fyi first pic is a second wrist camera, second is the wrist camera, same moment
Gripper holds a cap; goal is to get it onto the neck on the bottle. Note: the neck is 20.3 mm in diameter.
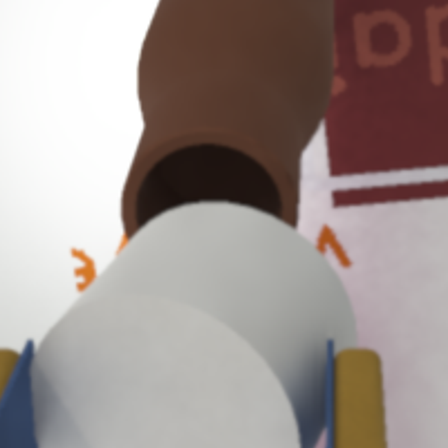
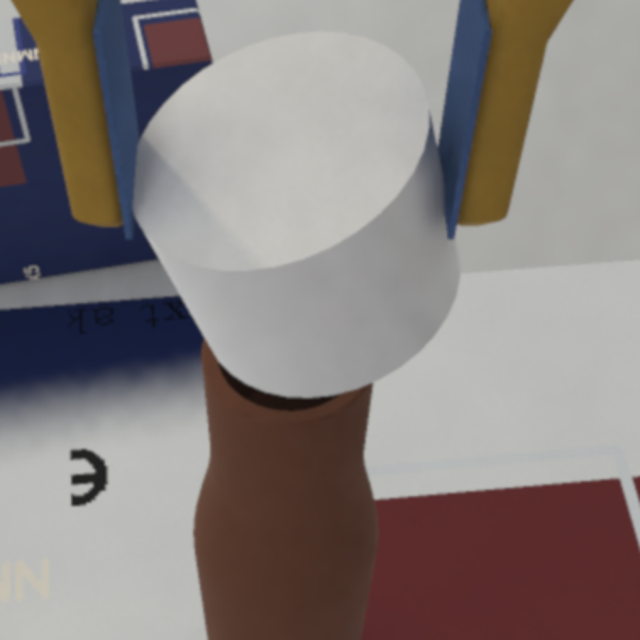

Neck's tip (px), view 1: (209, 211)
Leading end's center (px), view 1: (233, 319)
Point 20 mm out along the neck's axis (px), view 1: (192, 300)
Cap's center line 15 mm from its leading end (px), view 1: (177, 401)
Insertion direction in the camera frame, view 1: [0.00, -0.28, 0.96]
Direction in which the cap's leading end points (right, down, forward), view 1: [0.28, -0.29, 0.92]
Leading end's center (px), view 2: (328, 286)
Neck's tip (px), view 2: (288, 351)
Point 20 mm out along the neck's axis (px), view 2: (291, 225)
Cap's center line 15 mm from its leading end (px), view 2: (286, 179)
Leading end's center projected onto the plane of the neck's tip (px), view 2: (321, 382)
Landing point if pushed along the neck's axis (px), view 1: (242, 247)

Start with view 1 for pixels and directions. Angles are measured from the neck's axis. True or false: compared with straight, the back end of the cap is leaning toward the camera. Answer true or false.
false

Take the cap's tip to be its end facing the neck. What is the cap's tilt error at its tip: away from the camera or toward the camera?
The tip is off by 4° toward the camera.

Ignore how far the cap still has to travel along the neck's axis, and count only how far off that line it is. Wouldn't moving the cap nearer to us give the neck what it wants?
Yes

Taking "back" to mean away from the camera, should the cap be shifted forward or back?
forward
